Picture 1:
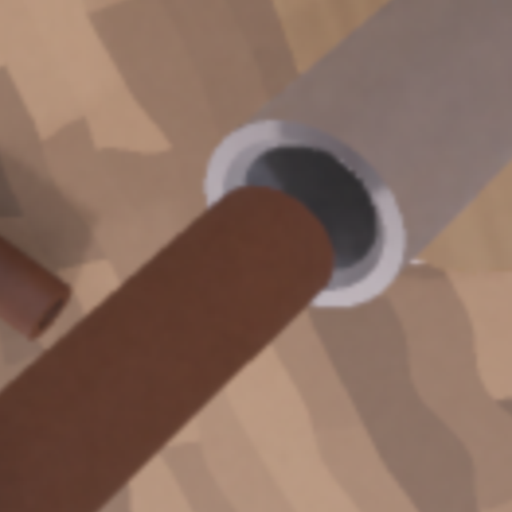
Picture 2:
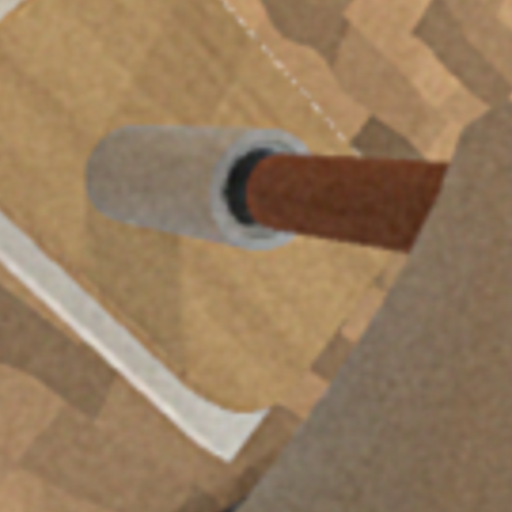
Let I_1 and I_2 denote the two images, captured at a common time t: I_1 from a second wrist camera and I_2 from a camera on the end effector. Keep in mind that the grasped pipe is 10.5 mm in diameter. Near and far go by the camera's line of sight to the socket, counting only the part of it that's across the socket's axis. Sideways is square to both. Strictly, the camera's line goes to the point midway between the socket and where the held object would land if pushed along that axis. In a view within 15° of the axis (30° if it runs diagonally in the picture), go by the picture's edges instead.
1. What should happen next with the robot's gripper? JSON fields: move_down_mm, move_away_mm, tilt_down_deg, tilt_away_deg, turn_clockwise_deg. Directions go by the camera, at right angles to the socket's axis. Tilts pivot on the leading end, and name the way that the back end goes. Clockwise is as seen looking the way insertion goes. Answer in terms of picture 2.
{"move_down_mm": -0.1, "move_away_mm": 0.1, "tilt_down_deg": 0, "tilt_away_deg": 0, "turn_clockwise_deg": 0}
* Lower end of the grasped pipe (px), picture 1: [270, 244]
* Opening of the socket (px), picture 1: [300, 215]
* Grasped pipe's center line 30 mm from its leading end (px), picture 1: [39, 458]
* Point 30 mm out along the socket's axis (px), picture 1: [78, 420]
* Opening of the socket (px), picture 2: [266, 189]
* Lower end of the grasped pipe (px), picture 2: [281, 191]
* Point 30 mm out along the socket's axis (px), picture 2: [382, 203]
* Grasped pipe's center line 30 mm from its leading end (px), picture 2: [403, 205]
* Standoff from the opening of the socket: 5 mm
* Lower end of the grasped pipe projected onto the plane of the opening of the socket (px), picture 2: [265, 189]
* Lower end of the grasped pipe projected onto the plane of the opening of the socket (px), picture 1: [301, 215]
